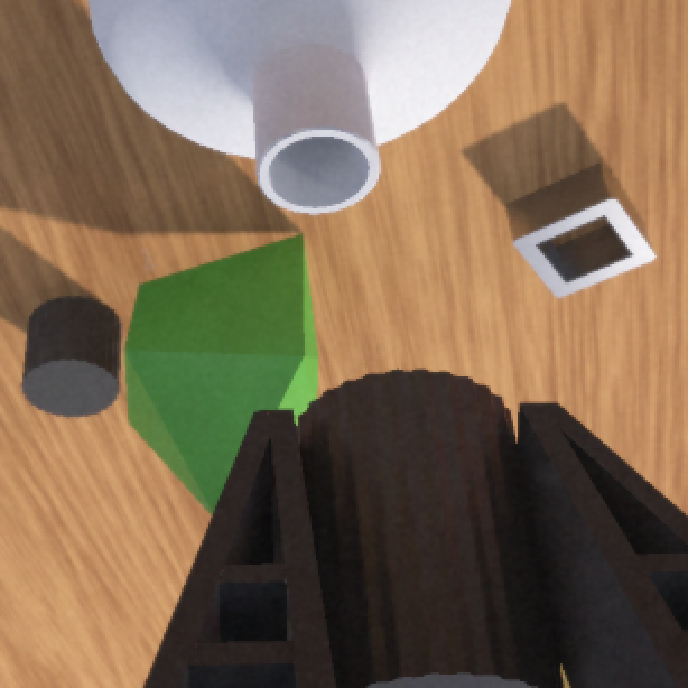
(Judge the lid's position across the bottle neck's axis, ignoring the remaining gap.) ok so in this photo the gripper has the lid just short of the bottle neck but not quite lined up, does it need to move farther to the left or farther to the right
farther to the left

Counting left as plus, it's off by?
-5.3 mm

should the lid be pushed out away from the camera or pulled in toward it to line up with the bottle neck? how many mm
pushed out away from the camera, 2.1 mm

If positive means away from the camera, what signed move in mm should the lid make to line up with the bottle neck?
+2.1 mm
